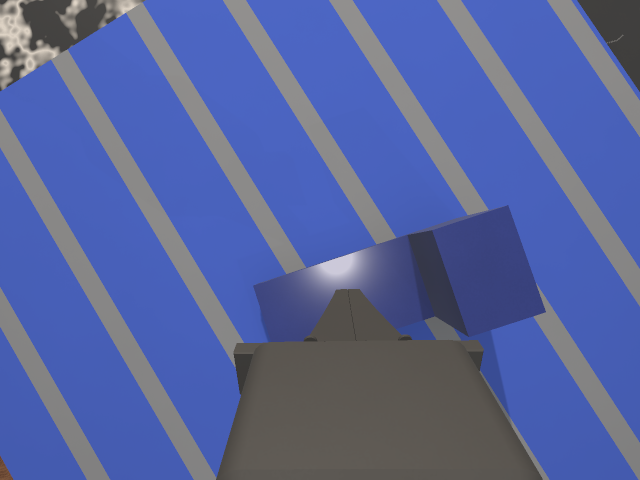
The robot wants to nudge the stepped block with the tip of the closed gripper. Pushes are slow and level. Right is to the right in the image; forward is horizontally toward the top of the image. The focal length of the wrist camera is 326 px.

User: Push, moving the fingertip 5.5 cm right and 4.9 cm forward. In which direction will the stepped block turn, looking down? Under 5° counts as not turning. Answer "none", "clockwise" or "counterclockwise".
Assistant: clockwise

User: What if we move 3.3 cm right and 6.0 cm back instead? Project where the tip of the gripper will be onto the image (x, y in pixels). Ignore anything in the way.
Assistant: (410, 411)
